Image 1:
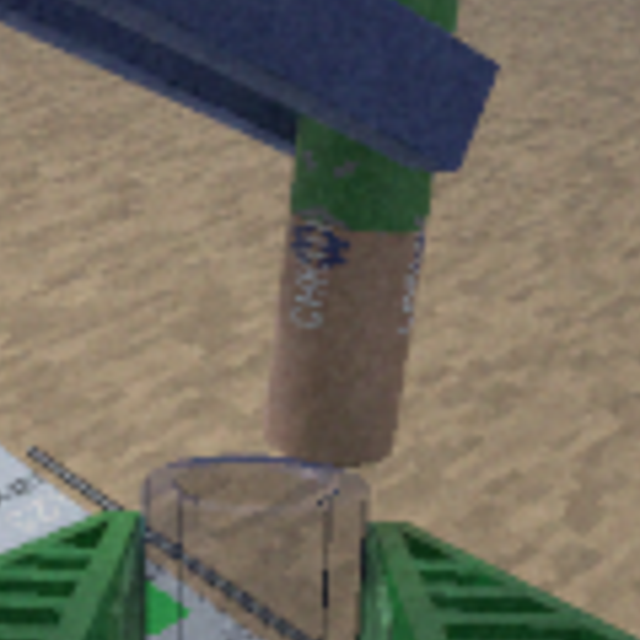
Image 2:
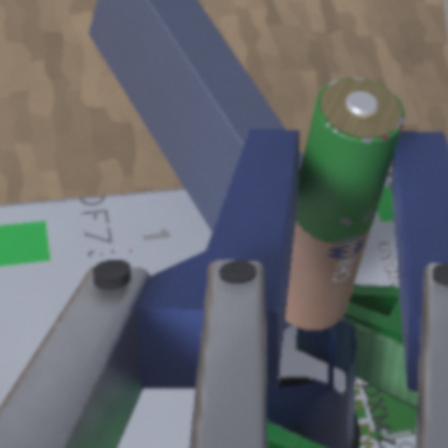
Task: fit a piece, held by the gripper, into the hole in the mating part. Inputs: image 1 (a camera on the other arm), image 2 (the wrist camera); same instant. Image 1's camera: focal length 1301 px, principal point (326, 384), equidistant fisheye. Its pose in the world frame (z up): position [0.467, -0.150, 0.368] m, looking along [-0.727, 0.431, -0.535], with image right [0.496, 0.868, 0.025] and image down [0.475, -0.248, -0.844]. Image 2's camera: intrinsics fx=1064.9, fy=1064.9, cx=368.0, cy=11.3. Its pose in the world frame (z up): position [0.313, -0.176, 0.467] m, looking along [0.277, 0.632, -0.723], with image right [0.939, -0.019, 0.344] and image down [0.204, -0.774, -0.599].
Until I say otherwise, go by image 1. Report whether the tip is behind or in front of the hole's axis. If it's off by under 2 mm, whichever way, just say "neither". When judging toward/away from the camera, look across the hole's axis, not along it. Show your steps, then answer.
Image 1: tip at (327, 442), hole at (256, 482)
Image 2: tip at (309, 297), hole at (289, 343)
Let g be the gap along the axis, d the offset away from image 1's camera, and s the offset to the right in image 1
s ≈ 7.5 mm
In image 1 it looks 4.5 mm out along the axis: 0.97 g + 0.26 d - 0.01 s = 4.5
In image 2 it looks 4.1 mm across the axis (right is positive): -0.85 d + 0.52 s = 4.1
Solving: g = 4.8 mm, d = -0.2 mm
Answer: neither
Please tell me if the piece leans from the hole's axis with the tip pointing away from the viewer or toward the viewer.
away
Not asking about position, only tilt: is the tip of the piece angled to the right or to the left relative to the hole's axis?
left
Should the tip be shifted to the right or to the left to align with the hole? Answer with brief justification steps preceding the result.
Tip at (327, 442), hole at (256, 482)
Gap along the axis ≈ 4.8 mm
Pushed straight in, it lands at (325, 485)
Its miss has a component of 69.3 px to the right
Scale that way ≈ 9.21 px/mm
Offset = 69.3 / 9.21 = 7.5 mm
Answer: left
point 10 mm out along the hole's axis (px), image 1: (259, 392)
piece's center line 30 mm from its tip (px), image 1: (364, 168)
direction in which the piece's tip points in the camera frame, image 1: [-0.12, 0.94, 0.33]
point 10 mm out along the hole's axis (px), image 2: (288, 311)
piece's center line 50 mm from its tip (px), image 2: (361, 107)
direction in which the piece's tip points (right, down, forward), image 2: [-0.19, 0.76, 0.62]
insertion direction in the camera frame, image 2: [-0.02, 0.77, 0.63]
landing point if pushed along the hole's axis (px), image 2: (310, 313)
